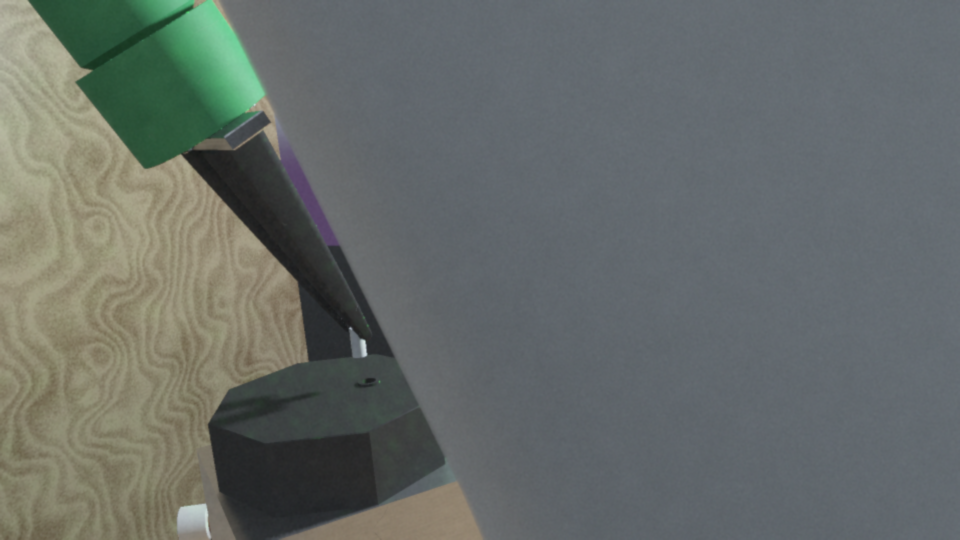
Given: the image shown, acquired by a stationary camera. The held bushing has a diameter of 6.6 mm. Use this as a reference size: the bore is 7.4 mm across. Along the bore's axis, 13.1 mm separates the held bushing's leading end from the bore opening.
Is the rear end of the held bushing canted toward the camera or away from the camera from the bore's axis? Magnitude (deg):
0.0°
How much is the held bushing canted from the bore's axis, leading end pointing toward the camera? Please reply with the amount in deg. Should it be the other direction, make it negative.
0.0
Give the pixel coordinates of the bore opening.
x=368, y=380
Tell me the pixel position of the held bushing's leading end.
x=359, y=355
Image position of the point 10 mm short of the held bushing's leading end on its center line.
x=357, y=335
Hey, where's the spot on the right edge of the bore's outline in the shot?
x=376, y=379
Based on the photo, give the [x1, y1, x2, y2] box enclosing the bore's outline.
[361, 377, 376, 383]
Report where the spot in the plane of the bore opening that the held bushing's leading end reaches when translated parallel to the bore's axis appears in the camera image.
x=362, y=381
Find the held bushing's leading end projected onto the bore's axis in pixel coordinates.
x=365, y=354
